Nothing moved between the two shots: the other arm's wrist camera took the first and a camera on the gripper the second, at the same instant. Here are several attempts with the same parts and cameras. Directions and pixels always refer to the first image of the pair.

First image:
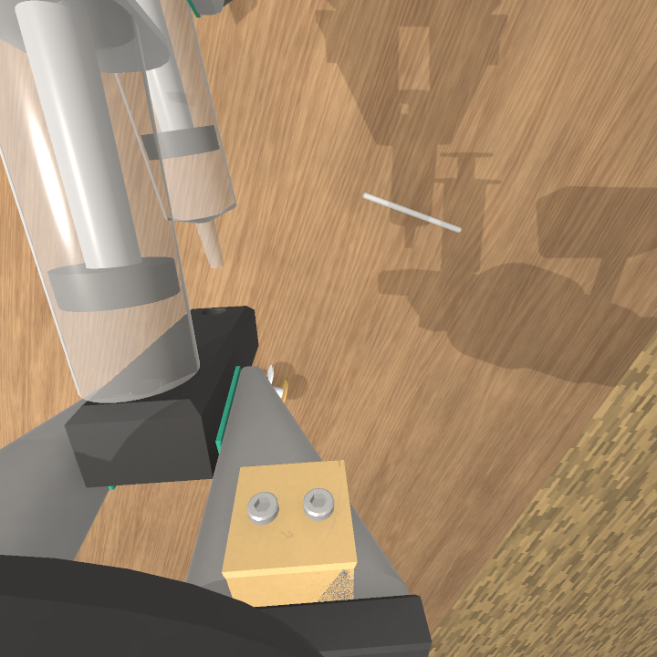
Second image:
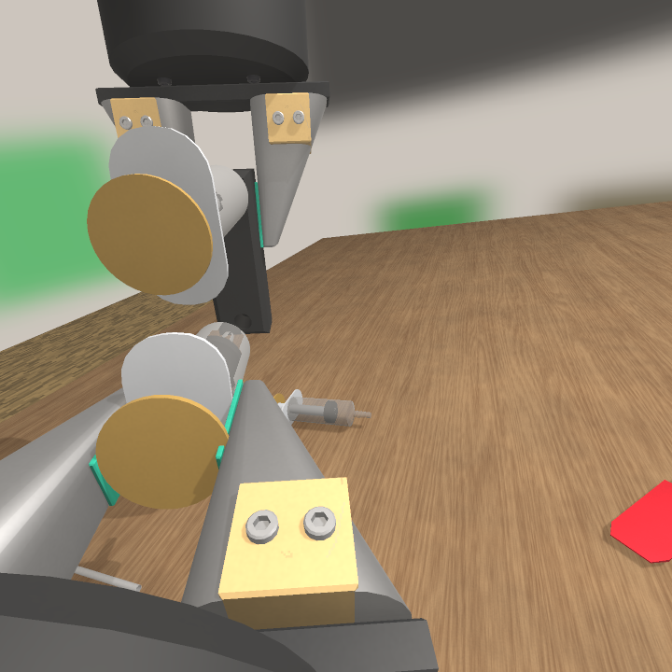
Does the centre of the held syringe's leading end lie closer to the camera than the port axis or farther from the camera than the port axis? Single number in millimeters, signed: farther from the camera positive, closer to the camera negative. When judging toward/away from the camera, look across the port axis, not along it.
-1.5
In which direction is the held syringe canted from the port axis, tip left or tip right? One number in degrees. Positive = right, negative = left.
+8
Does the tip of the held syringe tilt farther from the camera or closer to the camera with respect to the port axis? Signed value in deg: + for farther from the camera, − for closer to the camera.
+11
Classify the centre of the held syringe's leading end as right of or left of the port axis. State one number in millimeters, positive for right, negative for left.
+3.5

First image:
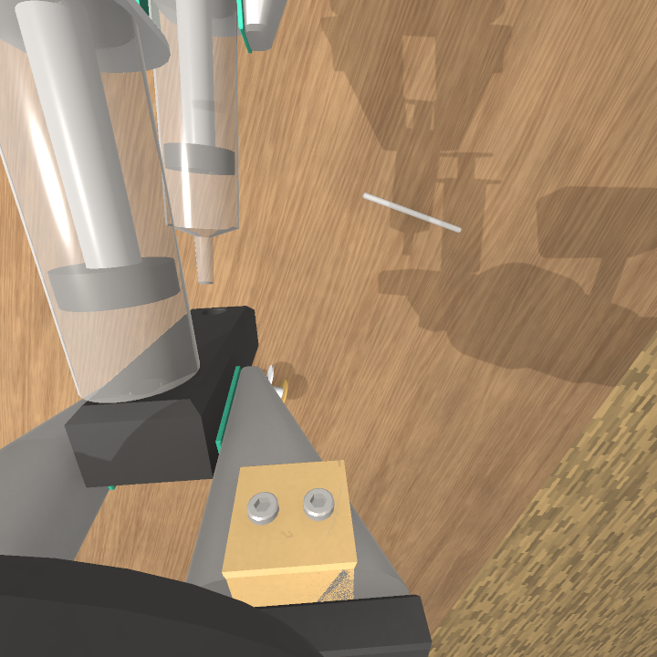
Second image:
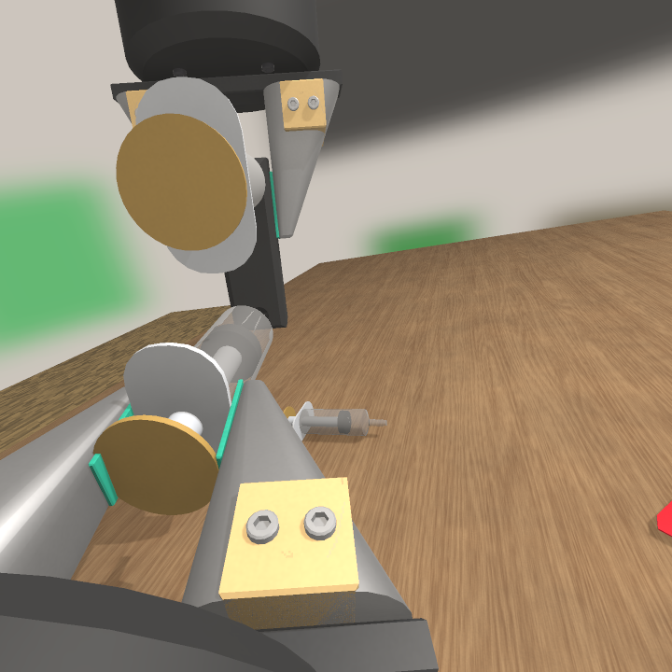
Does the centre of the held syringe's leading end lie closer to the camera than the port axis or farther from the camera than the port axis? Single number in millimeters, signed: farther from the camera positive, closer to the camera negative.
-3.9
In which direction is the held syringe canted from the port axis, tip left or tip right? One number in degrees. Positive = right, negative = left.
-7
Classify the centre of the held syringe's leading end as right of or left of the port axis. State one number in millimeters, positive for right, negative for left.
-1.1
